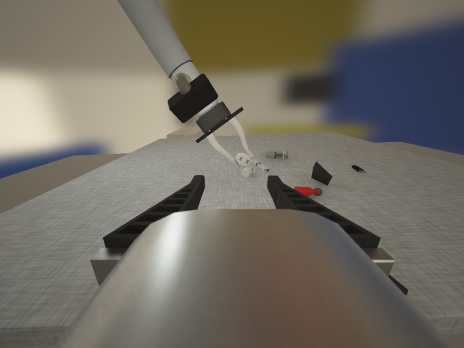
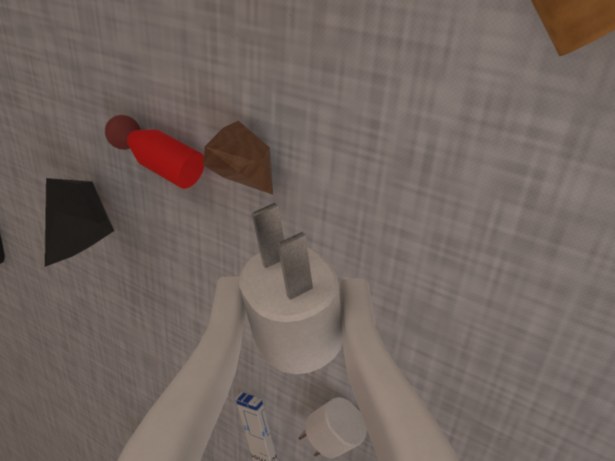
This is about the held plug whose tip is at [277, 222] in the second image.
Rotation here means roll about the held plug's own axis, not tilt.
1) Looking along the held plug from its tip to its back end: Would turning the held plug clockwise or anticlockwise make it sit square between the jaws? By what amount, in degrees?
30.1° clockwise

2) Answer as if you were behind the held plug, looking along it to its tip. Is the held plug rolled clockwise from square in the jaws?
Yes

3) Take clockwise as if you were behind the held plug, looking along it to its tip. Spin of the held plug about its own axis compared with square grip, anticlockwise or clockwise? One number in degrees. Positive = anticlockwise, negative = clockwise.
-30.1

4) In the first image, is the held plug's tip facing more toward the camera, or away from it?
Toward
